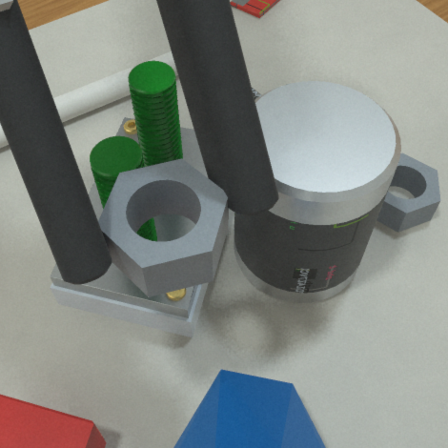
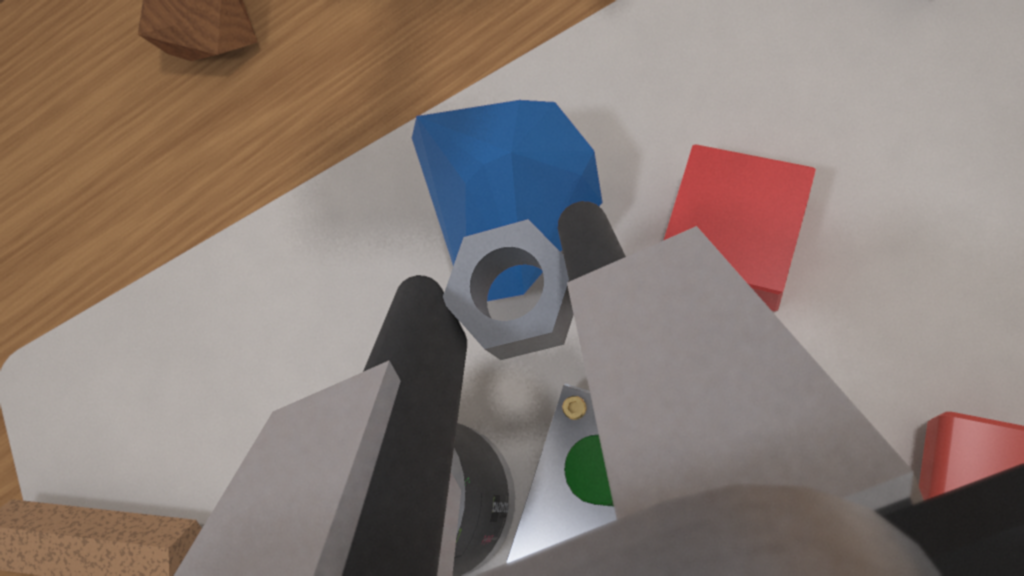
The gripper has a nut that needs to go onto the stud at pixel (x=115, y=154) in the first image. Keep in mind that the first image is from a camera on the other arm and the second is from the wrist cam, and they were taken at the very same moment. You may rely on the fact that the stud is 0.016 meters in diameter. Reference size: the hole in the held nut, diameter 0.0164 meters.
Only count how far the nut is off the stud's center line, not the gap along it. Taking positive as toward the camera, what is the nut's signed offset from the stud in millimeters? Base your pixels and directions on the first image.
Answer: +39 mm
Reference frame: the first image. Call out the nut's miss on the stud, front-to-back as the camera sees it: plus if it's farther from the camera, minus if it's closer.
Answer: -39 mm
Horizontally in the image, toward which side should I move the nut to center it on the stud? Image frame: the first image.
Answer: The left.
